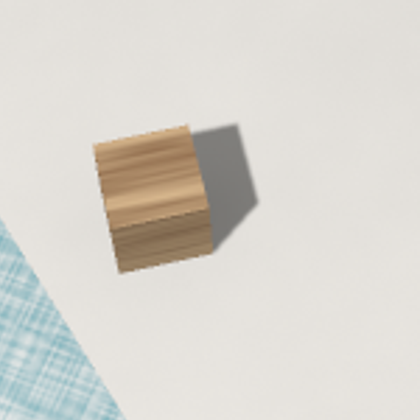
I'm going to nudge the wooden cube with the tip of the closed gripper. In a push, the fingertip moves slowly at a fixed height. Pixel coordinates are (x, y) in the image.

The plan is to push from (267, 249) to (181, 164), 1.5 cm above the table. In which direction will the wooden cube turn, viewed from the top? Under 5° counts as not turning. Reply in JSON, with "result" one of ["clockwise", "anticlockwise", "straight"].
{"result": "anticlockwise"}
